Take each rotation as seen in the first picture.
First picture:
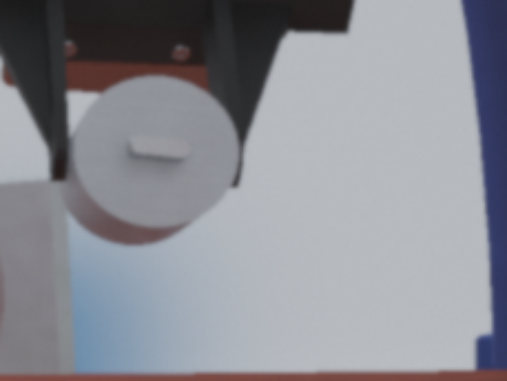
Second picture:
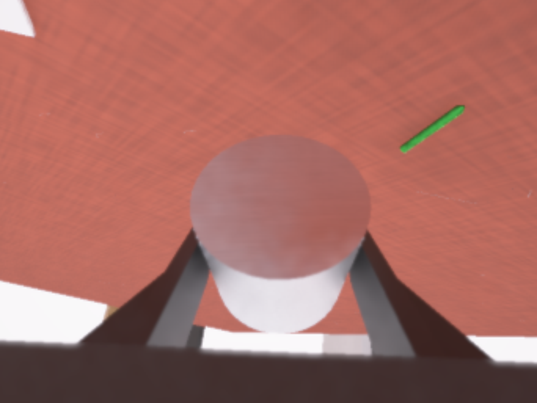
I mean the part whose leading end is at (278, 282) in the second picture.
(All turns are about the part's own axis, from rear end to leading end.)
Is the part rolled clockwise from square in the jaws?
Yes
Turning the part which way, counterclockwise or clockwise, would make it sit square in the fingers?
Counterclockwise
